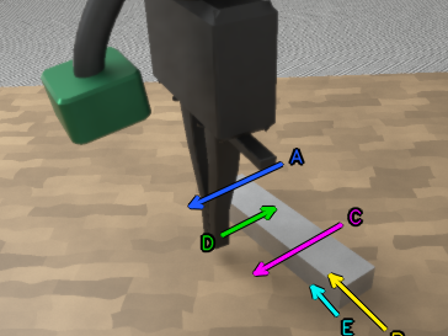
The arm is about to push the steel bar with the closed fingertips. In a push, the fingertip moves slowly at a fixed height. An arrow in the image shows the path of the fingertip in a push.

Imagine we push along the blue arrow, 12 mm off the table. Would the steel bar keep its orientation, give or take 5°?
No.
